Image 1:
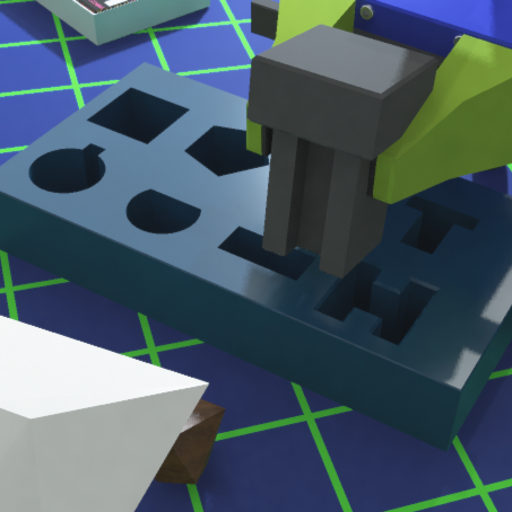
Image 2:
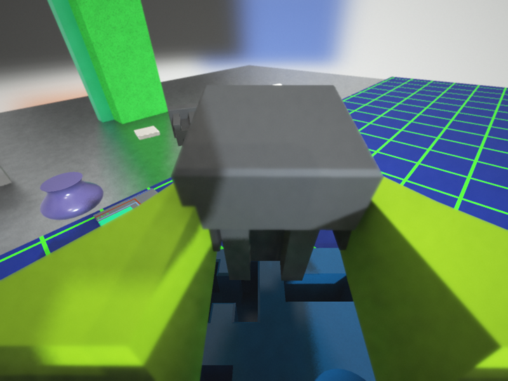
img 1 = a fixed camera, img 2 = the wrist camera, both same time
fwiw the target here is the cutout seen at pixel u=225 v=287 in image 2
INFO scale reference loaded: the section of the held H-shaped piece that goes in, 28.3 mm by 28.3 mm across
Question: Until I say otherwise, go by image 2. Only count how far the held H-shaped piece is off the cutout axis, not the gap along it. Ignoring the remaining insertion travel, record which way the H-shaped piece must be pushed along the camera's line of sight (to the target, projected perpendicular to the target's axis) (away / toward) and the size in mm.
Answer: Toward, 3.9 mm

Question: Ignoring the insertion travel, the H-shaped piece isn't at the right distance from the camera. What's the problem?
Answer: It's too far from the camera.

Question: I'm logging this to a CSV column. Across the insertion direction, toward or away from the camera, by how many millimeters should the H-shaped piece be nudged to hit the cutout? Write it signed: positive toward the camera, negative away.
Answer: 3.9

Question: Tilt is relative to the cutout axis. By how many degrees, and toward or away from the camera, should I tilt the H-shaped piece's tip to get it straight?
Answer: 11 degrees, toward the camera.

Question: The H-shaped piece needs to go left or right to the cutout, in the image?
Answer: Left

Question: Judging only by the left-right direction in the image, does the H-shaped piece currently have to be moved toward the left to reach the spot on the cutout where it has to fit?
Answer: Yes

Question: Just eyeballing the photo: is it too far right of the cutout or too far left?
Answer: It's too far right.
